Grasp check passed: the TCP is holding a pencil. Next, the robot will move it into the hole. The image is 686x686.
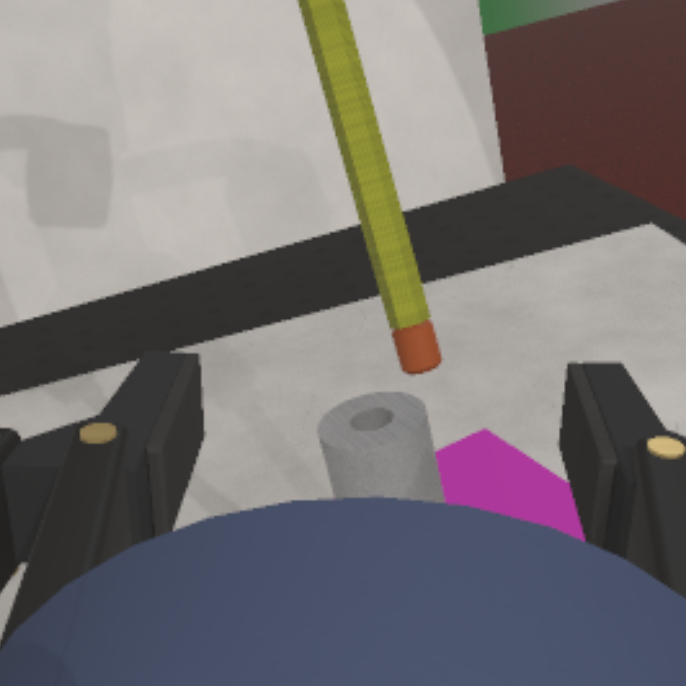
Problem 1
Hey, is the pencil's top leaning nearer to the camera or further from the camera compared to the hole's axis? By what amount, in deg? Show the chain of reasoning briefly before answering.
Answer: If it were straight, the pencil would be seen about 63° from end-on
It's seen about 78° from end-on
Its top leans 78 - 63 = 15° further from the camera, so its lower end points nearer to the camera
Final answer: 15° further

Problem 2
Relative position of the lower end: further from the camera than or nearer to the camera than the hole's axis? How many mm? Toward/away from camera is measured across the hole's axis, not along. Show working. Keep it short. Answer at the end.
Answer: Lower end at (423, 369), hole at (371, 419)
Gap along the axis ≈ 6.4 mm
Pushed straight in, it lands at (428, 397)
Its miss has a component of 9.2 px further from the camera
Scale that way ≈ 2.41 px/mm
Offset = 9.2 / 2.41 = 3.8 mm
Final answer: 3.8 mm further

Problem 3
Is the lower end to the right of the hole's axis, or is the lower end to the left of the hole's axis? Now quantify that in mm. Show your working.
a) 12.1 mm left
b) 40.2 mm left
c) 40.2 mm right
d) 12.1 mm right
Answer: Lower end at (423, 369), hole at (371, 419)
Gap along the axis ≈ 6.4 mm
Pushed straight in, it lands at (428, 397)
Its miss has a component of 60.5 px to the right
Scale that way ≈ 5.02 px/mm
Offset = 60.5 / 5.02 = 12.1 mm
Final answer: d
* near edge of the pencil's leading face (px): (424, 372)
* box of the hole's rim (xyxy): [349, 407, 393, 431]
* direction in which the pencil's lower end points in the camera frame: [0.27, 0.94, 0.19]
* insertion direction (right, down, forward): [0.20, 0.88, 0.44]
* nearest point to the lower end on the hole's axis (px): (365, 391)
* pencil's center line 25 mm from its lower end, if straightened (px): (399, 252)
